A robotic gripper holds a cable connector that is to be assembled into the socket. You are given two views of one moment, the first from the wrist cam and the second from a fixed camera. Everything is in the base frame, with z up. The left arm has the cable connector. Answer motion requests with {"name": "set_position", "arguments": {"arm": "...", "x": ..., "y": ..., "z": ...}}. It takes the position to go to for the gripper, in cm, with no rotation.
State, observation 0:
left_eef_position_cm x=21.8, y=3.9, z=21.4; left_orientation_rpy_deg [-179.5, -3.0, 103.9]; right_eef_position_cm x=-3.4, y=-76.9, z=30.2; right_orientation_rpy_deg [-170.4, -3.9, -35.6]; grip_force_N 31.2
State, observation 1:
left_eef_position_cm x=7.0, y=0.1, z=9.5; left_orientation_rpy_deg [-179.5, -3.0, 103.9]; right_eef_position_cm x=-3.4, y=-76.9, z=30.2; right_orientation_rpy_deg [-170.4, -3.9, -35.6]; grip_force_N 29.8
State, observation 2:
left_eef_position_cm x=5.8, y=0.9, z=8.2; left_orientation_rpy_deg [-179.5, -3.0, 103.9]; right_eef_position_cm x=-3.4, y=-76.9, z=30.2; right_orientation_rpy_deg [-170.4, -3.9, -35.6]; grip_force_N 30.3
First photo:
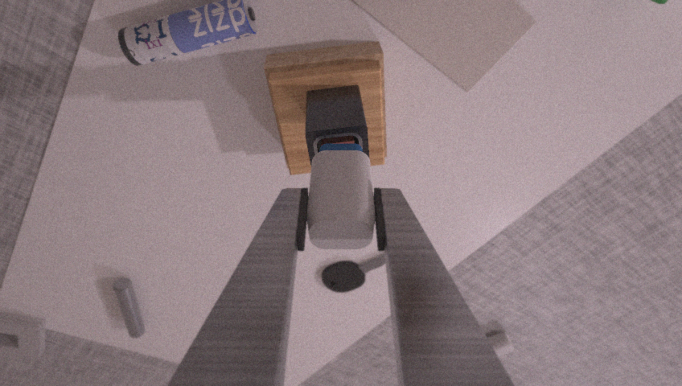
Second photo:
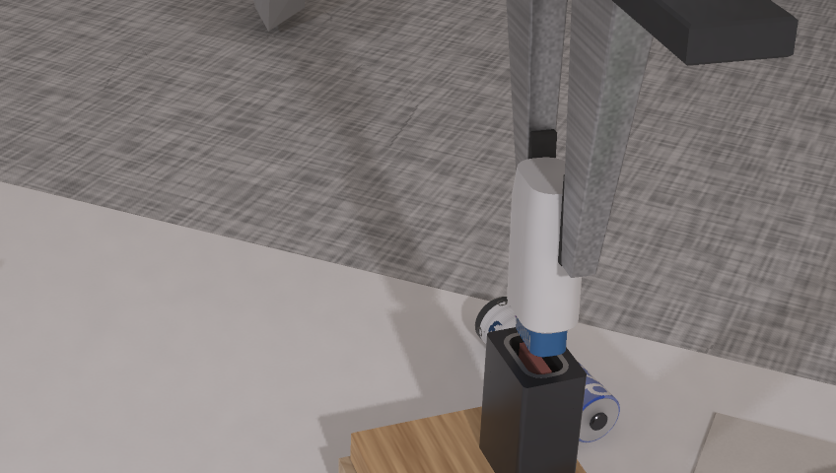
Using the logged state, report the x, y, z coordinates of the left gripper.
x=5.8, y=0.9, z=8.2
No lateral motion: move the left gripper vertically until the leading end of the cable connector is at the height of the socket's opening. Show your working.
Now at x=5.8, y=0.9, z=8.2
Move by x=0.0, y=0.0, z=-0.4
x: 5.8 + 0.0 = 5.8
y: 0.9 + 0.0 = 0.9
z: 8.2 - 0.4 = 7.8
Answer: {"name": "set_position", "arguments": {"arm": "left", "x": 5.8, "y": 0.9, "z": 7.8}}
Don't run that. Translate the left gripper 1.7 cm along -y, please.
{"name": "set_position", "arguments": {"arm": "left", "x": 5.8, "y": -0.8, "z": 8.2}}
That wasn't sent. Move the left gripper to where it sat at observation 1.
{"name": "set_position", "arguments": {"arm": "left", "x": 7.0, "y": 0.1, "z": 9.5}}
